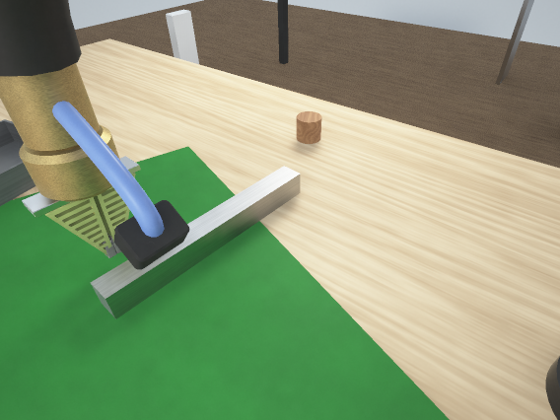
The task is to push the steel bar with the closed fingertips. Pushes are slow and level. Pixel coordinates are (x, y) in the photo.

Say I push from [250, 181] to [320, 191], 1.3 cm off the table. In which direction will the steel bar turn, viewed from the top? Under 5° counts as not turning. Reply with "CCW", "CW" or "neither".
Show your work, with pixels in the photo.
In the photo, it goes mostly right.
The center of mass is at [214, 229].
The push's line passes above the center of mass.
Pushing right, above the center of mass, turns it clockwise.
Answer: CW
